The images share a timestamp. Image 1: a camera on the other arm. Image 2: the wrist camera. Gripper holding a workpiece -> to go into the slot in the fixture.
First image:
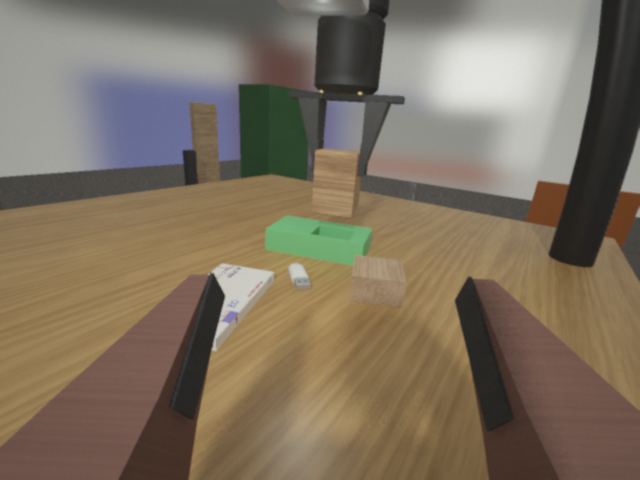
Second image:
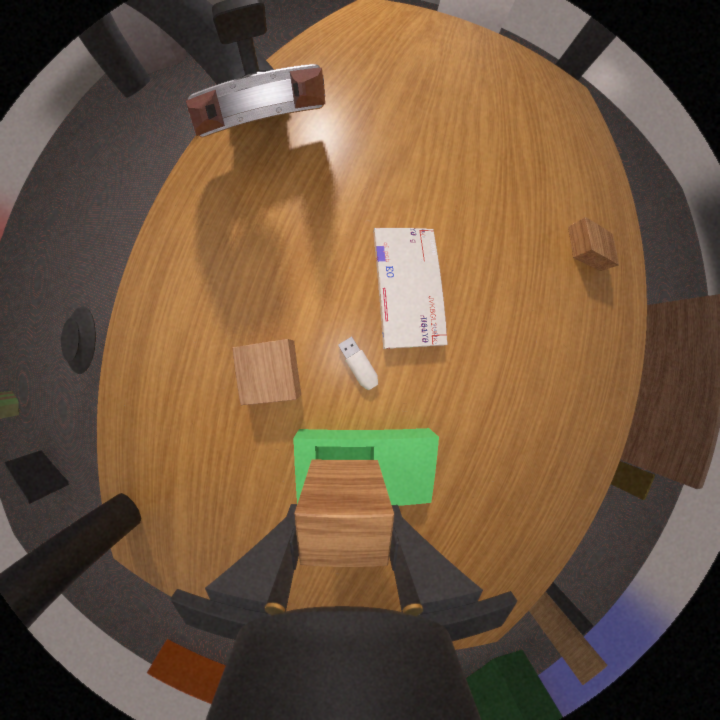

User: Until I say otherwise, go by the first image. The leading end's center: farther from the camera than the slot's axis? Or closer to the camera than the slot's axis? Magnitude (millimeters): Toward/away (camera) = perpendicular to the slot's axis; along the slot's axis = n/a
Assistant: closer, 0.1 mm
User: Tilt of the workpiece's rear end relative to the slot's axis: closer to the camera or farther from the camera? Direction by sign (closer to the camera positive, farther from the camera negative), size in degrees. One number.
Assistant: 0
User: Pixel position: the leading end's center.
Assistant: (335, 211)
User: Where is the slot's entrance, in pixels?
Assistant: (333, 232)
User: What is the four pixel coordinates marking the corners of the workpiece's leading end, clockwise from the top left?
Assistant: (312, 212), (321, 205), (356, 210), (350, 218)
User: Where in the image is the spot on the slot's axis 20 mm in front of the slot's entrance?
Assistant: (335, 214)
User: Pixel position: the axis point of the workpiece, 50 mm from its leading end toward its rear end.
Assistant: (339, 161)
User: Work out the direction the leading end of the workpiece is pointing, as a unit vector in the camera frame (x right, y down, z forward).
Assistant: [-0.07, 0.93, 0.35]
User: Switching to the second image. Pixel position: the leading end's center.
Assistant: (344, 482)
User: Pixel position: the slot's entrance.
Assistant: (344, 467)
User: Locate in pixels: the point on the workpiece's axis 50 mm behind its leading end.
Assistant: (344, 530)
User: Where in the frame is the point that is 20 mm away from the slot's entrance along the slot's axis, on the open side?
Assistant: (344, 480)
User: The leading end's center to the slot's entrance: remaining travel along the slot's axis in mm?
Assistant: 22.5 mm
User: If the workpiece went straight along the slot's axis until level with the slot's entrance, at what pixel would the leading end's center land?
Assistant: (344, 467)
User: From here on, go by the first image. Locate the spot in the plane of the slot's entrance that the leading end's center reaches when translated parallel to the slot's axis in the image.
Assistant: (333, 232)
